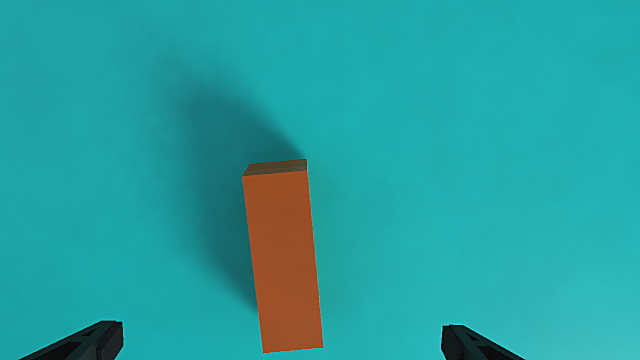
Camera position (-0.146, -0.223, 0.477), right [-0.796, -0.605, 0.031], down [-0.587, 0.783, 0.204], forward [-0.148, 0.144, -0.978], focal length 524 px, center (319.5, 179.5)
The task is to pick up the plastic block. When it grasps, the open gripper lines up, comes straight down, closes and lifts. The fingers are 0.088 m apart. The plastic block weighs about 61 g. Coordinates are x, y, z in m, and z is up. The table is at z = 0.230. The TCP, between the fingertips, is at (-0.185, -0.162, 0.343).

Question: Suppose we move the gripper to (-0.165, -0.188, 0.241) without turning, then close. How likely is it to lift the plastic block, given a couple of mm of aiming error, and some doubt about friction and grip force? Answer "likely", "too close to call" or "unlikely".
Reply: too close to call

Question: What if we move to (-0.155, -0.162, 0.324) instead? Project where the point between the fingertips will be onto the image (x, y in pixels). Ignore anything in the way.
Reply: (207, 250)

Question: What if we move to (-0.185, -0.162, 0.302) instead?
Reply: (288, 277)

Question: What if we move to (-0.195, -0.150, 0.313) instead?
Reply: (289, 333)

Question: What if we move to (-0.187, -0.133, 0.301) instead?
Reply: (244, 338)
